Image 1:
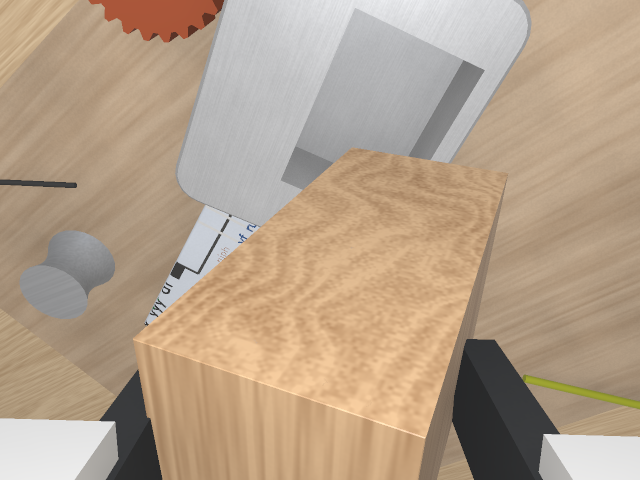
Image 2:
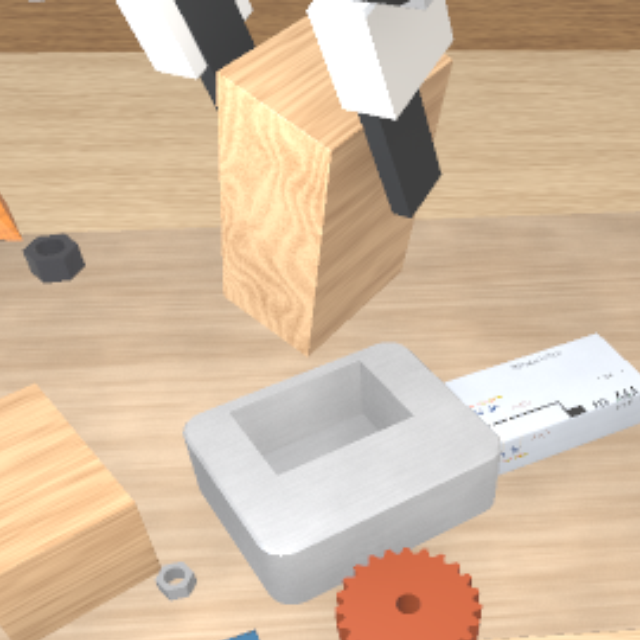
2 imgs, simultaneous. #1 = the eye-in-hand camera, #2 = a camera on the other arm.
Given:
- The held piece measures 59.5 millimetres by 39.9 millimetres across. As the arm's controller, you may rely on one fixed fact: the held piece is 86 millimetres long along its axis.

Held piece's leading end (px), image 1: (413, 260)
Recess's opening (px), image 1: (374, 129)
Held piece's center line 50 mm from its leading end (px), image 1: (352, 375)
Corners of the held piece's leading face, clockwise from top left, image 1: (352, 147), (508, 172), (468, 362), (341, 326)
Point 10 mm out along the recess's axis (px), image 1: (373, 142)
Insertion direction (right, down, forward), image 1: [0.11, -0.55, 0.83]
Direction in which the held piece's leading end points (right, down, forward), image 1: [0.39, -0.44, 0.81]
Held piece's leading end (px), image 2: (315, 283)
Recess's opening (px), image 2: (321, 414)
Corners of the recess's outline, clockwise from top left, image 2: (228, 412), (360, 360), (414, 416), (277, 475)
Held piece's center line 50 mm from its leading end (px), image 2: (328, 172)
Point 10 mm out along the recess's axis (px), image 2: (319, 395)
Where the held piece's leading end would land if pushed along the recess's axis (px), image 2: (325, 377)
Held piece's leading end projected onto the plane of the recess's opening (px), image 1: (409, 184)

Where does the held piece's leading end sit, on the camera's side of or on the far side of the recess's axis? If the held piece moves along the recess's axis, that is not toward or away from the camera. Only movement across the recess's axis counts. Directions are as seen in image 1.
Far side

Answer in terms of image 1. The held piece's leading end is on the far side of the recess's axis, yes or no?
Yes

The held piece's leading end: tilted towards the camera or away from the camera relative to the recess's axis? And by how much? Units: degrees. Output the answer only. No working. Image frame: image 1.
Away, 6.5°

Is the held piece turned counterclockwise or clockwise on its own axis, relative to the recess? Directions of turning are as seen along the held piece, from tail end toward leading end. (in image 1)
Counterclockwise

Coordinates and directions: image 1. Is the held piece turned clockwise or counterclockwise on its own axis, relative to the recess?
Counterclockwise

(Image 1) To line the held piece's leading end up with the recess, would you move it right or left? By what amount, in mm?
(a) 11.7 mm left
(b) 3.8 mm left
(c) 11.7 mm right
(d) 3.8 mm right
a

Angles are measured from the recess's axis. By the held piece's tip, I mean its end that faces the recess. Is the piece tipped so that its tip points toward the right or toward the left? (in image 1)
Its tip points toward the right.

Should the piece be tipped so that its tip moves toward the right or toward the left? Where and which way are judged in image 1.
Its tip should move toward the left.

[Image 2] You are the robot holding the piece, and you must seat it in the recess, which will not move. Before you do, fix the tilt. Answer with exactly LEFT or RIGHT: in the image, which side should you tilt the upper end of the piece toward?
LEFT

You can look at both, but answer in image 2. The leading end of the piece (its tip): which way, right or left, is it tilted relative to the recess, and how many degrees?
Left, 8.8°
